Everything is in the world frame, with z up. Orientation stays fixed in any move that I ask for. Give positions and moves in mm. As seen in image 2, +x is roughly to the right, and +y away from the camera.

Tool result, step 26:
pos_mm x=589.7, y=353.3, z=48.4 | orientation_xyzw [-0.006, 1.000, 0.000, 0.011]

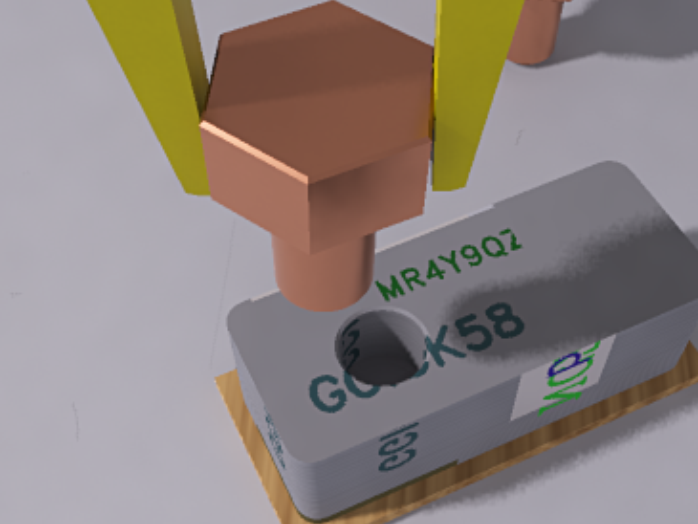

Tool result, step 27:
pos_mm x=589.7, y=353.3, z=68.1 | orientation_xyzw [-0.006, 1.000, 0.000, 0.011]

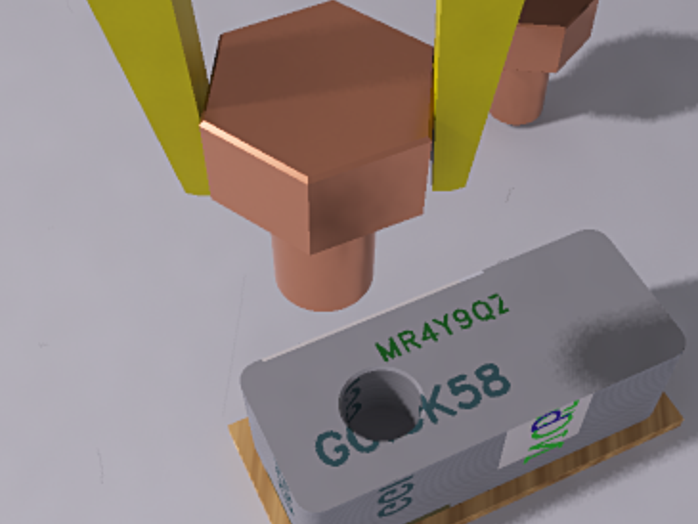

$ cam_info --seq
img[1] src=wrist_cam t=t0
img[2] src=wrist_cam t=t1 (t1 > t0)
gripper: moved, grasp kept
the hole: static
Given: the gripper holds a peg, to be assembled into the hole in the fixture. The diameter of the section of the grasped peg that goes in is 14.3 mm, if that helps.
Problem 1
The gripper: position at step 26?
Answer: x=589.7, y=353.3, z=48.4
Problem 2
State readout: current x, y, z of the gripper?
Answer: x=589.7, y=353.3, z=68.1
